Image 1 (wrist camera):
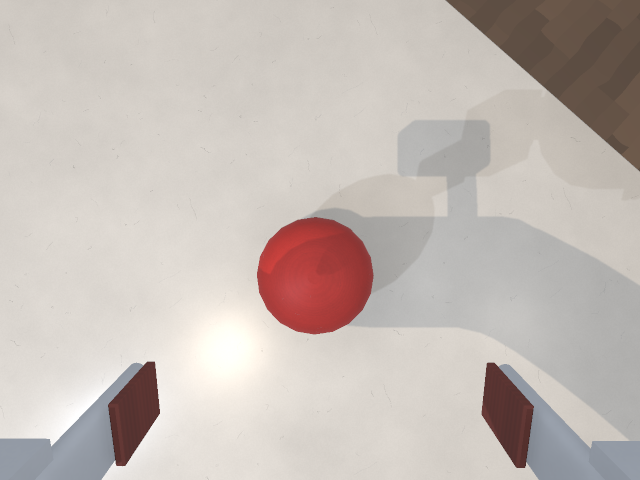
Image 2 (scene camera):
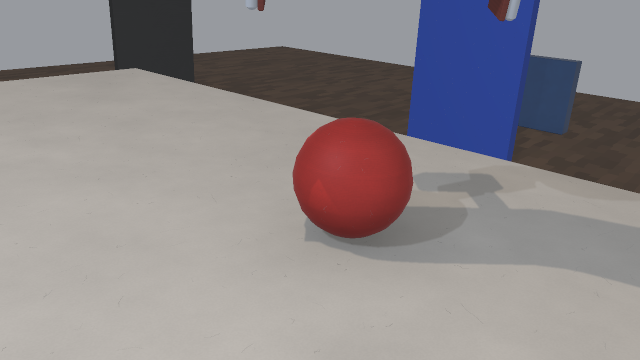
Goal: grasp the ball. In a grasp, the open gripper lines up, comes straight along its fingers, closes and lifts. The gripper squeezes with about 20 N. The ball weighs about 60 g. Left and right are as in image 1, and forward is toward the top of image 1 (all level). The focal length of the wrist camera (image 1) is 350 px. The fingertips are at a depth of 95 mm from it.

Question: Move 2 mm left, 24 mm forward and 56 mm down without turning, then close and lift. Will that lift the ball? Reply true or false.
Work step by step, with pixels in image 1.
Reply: Open fingertips: [214, 284] and [416, 285]
Their height above the table: 52 mm
Way in: clear.
The fingers overlap it by 6 mm from their tips.
They meet a corner or a slope.
That's too steep for friction to hold.
Answer: false

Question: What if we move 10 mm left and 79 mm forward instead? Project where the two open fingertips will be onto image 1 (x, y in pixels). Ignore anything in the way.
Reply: [129, 104] and [438, 105]

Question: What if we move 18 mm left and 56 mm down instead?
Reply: [177, 340] and [381, 341]
